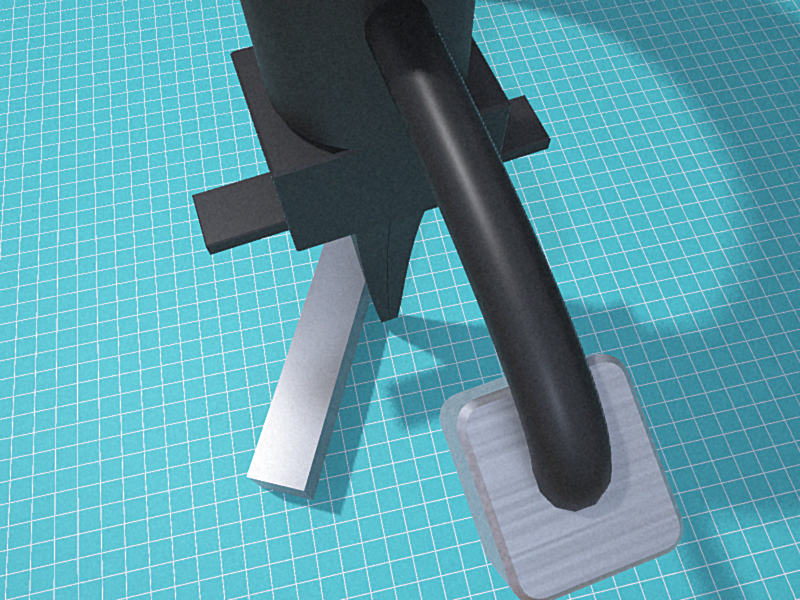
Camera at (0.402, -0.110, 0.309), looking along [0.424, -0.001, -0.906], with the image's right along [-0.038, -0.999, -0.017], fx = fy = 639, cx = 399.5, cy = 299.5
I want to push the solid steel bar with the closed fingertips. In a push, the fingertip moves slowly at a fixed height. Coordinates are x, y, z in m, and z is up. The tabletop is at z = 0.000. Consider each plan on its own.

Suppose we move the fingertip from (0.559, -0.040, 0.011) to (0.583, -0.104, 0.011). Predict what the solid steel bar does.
It slides, and turns clockwise by about 5° (seen from above).

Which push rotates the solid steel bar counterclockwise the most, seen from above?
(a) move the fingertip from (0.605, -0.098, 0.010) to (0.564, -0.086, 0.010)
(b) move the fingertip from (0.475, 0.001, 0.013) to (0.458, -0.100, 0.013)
(b)

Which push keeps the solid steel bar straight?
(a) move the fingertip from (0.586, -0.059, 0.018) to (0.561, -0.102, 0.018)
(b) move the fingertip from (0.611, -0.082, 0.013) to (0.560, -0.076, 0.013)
(b)

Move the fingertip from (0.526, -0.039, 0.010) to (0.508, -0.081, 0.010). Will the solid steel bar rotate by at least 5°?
Yes

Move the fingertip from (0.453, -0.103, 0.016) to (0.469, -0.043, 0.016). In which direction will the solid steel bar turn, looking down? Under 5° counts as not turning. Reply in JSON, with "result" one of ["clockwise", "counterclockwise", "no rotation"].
{"result": "clockwise"}

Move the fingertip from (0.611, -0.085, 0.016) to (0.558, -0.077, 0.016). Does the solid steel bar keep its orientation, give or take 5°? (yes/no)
yes

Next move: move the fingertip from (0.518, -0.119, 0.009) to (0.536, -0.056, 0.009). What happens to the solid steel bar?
It slides, and turns counterclockwise by about 35° (seen from above).

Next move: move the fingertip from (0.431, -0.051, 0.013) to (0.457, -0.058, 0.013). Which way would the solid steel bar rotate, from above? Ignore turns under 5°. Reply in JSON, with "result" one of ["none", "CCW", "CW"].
{"result": "none"}

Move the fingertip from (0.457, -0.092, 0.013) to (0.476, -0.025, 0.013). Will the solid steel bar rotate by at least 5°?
Yes
